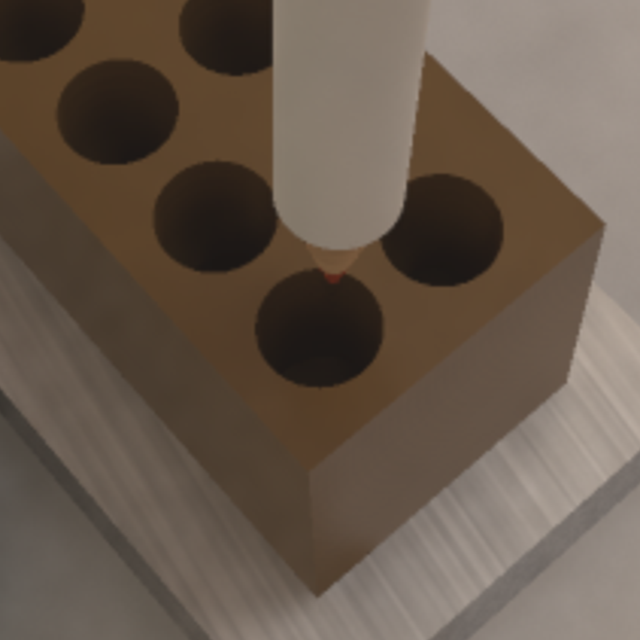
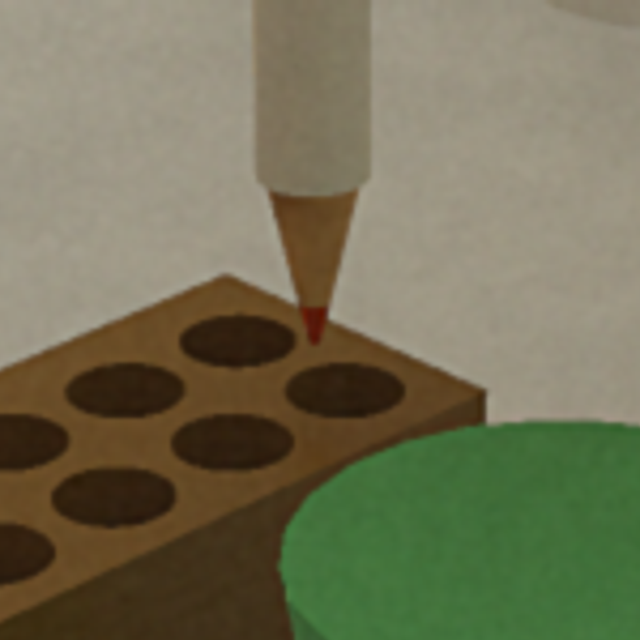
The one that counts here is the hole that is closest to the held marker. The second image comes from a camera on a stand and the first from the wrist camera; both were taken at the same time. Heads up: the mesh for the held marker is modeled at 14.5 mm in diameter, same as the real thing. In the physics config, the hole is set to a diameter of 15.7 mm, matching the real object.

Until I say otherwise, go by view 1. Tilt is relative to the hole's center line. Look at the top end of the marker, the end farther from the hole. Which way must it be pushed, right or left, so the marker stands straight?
Left

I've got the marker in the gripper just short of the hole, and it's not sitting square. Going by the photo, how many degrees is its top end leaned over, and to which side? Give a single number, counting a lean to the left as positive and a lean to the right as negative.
-2°

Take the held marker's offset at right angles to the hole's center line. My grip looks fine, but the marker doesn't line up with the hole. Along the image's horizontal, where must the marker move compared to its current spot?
To the left of it.

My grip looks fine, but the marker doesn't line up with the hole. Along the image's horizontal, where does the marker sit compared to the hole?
To the right of it.

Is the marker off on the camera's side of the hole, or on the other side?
the other side

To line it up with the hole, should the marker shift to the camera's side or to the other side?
the camera's side

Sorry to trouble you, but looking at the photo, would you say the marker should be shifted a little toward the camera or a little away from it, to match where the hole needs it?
toward
